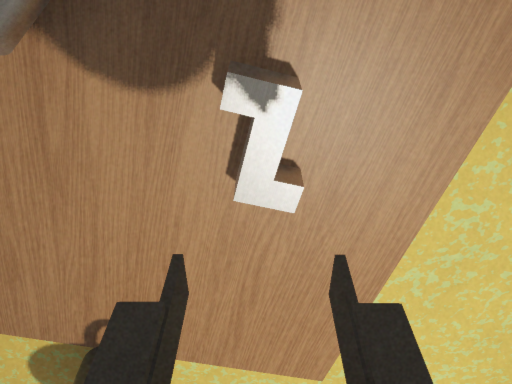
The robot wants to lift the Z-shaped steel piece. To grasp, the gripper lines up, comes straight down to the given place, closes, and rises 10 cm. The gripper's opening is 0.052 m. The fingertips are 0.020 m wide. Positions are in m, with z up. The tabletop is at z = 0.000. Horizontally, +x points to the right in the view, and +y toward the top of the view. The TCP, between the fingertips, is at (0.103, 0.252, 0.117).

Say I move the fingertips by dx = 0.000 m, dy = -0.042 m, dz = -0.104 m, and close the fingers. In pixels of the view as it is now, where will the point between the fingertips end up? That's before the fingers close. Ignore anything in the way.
(259, 202)

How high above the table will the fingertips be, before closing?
0.013 m

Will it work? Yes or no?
No
